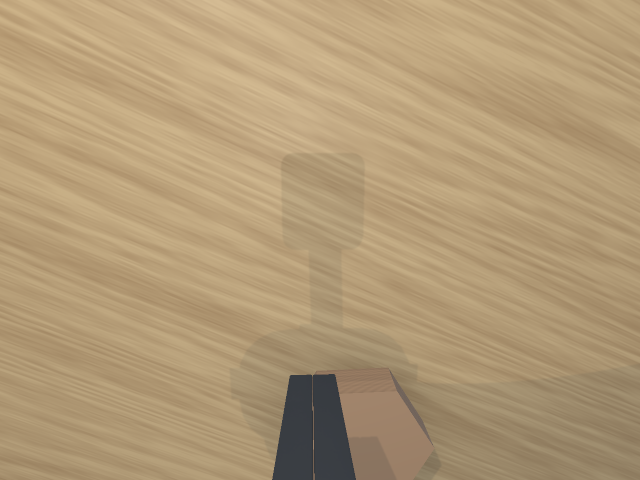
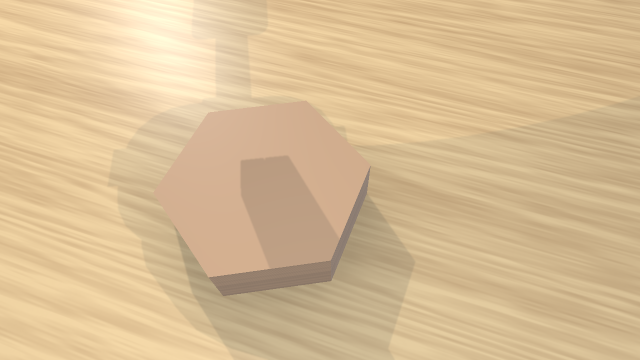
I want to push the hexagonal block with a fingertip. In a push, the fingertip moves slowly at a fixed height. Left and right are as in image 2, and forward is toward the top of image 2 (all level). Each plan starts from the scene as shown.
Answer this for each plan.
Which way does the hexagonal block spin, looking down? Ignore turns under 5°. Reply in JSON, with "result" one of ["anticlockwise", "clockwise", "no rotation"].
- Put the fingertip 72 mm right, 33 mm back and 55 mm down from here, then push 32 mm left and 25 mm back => {"result": "no rotation"}
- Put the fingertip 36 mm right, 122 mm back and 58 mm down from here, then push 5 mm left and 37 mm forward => {"result": "no rotation"}
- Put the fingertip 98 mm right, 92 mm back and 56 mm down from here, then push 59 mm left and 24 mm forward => {"result": "no rotation"}
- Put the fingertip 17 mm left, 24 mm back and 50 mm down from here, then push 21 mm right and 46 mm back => {"result": "anticlockwise"}
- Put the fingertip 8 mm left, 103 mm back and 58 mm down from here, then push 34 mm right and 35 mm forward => {"result": "no rotation"}
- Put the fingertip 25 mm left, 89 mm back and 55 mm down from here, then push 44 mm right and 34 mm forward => {"result": "clockwise"}
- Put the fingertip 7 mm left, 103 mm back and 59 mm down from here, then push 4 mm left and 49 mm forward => {"result": "clockwise"}
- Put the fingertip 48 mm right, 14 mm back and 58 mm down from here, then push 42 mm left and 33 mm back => {"result": "anticlockwise"}
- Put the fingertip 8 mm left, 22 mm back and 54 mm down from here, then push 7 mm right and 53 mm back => {"result": "anticlockwise"}
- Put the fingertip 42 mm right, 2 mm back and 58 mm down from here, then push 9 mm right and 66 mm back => {"result": "clockwise"}
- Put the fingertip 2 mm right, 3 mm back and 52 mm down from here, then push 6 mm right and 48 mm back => {"result": "anticlockwise"}
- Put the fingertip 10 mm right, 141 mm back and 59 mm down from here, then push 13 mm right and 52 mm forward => {"result": "no rotation"}
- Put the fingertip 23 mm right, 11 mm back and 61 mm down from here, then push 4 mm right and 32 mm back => {"result": "no rotation"}
